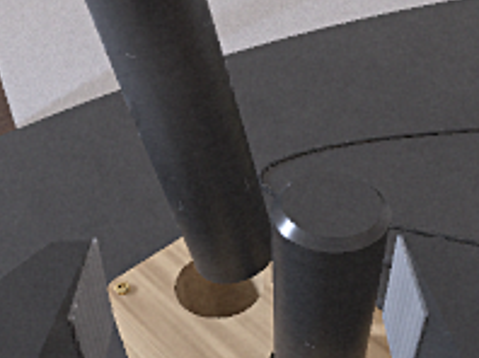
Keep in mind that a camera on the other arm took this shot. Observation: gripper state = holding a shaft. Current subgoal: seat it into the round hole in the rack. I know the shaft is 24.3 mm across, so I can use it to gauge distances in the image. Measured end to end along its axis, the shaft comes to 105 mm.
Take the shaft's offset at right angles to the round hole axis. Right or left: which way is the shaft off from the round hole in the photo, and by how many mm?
Right, 6.0 mm
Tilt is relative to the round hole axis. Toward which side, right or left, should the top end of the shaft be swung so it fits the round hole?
right
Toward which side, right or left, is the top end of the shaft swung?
left
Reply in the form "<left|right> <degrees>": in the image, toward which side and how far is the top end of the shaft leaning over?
left 10
